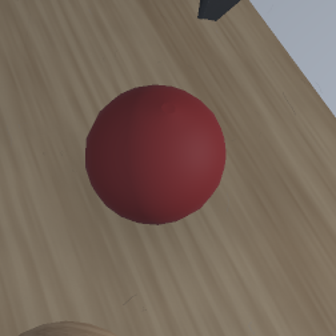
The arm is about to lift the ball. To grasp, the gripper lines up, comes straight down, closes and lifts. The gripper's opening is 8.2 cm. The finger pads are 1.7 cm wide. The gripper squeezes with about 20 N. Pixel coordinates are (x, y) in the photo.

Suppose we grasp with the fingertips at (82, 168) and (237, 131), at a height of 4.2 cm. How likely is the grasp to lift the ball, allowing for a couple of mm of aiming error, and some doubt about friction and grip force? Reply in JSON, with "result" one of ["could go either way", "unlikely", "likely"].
{"result": "likely"}
